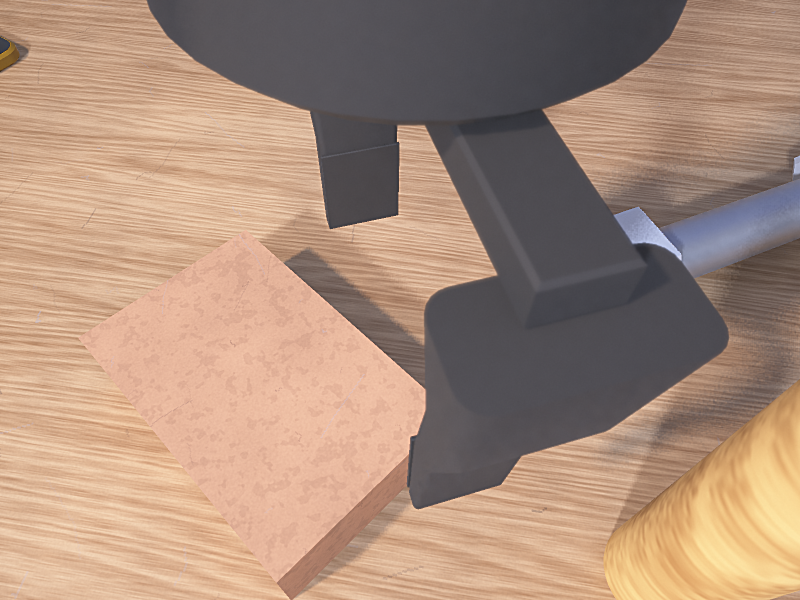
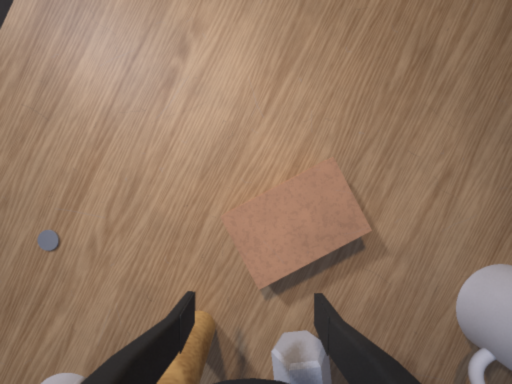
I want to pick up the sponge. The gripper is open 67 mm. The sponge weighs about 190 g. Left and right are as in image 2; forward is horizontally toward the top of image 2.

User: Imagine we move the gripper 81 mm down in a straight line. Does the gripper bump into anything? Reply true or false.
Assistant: true
